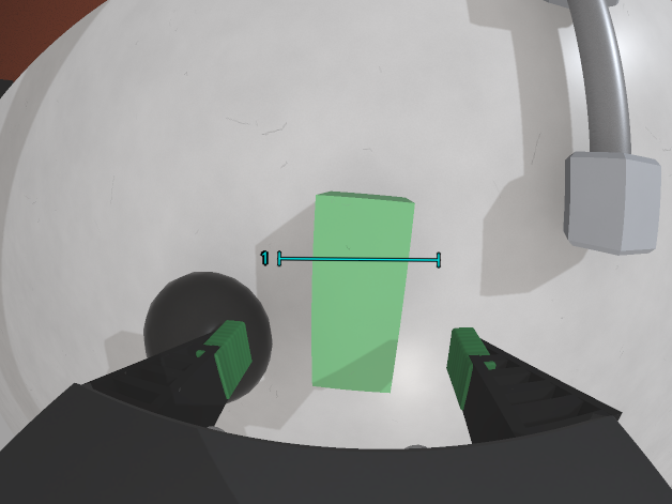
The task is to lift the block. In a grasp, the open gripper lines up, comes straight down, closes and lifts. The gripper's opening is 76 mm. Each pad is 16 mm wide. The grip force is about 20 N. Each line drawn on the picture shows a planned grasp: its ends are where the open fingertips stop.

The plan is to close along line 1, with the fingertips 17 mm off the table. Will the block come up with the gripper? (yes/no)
yes
